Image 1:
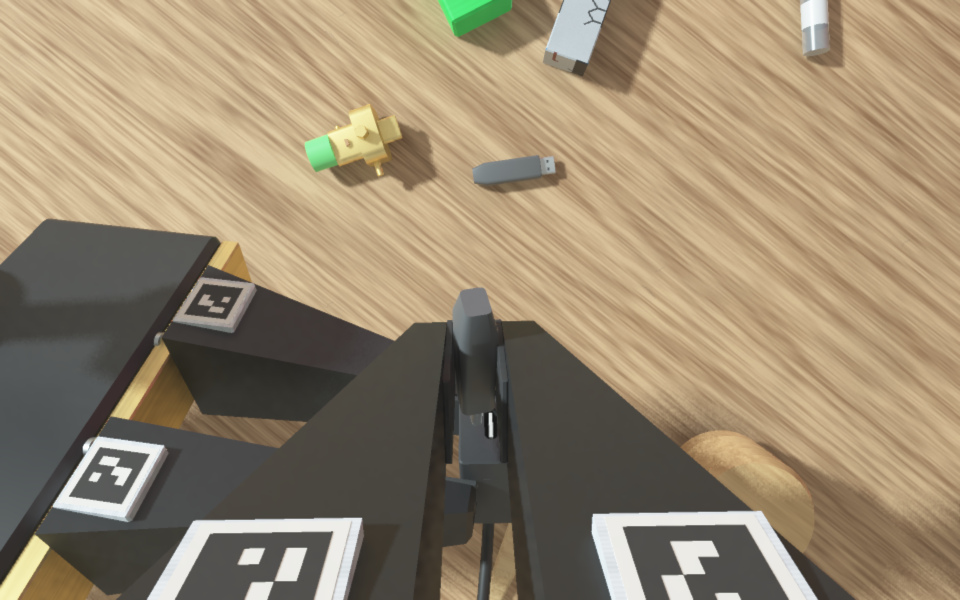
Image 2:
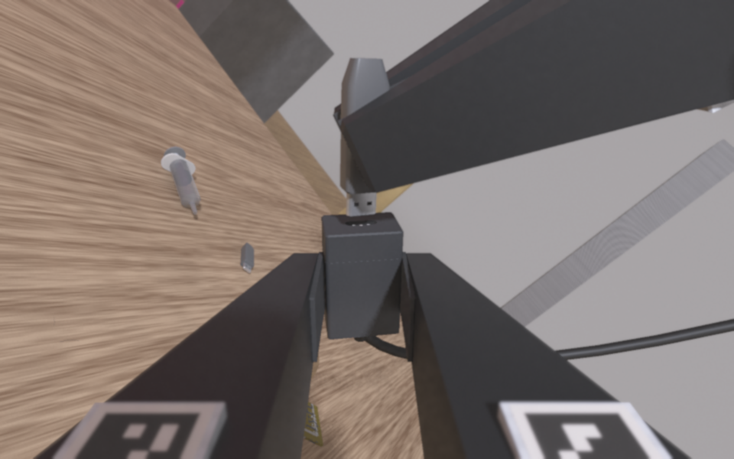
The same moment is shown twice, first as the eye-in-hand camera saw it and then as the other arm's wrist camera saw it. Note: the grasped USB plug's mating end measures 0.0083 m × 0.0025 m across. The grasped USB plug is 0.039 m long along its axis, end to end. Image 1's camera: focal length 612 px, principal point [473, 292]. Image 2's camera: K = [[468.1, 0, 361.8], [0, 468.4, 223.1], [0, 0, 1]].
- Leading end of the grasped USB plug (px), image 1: [474, 411]
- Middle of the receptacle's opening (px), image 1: [490, 422]
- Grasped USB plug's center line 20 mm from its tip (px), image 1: [474, 361]
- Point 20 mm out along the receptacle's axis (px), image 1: [491, 373]
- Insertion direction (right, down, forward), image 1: [0.01, 0.70, 0.72]
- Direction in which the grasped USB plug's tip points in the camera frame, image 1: [-0.01, 0.68, 0.74]
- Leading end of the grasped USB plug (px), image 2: [360, 214]
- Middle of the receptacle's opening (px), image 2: [360, 222]
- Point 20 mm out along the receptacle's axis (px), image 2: [361, 152]
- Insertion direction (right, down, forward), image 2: [0.00, 0.92, 0.38]
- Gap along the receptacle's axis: 4.2 mm
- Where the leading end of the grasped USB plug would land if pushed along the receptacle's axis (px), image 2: [360, 228]
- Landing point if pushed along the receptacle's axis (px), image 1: [474, 421]

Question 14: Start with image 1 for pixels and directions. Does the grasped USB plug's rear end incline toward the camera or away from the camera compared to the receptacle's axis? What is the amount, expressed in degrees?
2° toward

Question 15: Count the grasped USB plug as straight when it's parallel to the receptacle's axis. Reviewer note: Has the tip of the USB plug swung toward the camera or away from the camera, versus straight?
The tip has swung 2° away from the camera.

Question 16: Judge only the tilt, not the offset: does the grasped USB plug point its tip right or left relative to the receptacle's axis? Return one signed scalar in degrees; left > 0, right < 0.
1

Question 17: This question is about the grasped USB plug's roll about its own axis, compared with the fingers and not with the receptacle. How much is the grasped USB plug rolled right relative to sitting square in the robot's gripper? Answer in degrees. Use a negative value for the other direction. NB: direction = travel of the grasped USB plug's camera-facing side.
12

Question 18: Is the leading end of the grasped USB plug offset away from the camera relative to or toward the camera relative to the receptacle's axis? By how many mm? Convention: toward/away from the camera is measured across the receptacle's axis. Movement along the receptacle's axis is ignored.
0.5 mm away

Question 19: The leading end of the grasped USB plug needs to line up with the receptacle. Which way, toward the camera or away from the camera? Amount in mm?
0.5 mm toward

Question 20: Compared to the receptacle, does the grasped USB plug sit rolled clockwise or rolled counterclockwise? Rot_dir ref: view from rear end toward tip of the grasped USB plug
Counterclockwise

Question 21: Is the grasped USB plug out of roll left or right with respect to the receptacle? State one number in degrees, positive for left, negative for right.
-12

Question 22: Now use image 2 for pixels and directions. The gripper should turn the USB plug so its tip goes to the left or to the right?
So the tip goes to the right.

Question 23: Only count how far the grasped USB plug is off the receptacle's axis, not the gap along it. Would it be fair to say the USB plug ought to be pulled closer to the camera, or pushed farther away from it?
pushed

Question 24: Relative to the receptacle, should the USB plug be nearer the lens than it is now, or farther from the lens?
Farther
